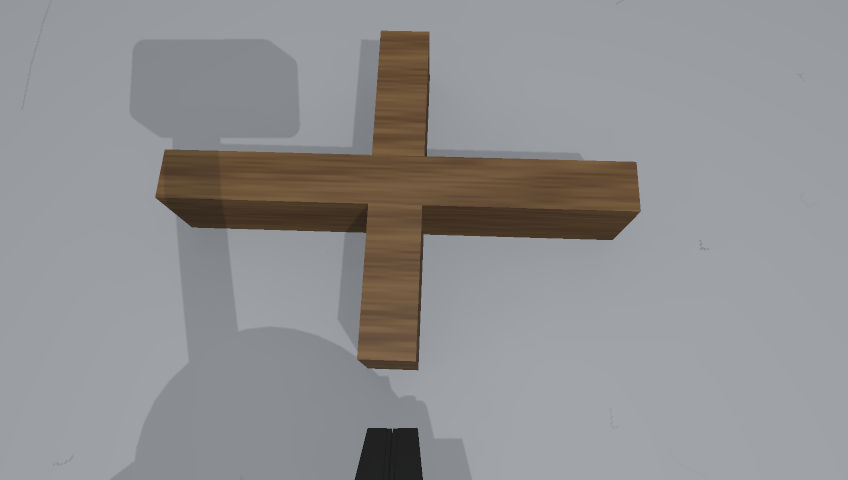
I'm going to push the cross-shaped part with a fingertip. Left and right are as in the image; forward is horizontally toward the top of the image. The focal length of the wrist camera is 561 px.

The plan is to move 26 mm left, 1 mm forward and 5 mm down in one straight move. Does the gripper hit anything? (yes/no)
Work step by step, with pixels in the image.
Path of the gripper's tip: (393, 444) to (295, 440)
Height above the table: 21 mm to 16 mm
Nothing is in the way.
Answer: no

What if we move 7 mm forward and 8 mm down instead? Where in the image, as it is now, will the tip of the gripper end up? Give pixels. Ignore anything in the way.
(395, 416)

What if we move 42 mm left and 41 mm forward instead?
(241, 286)
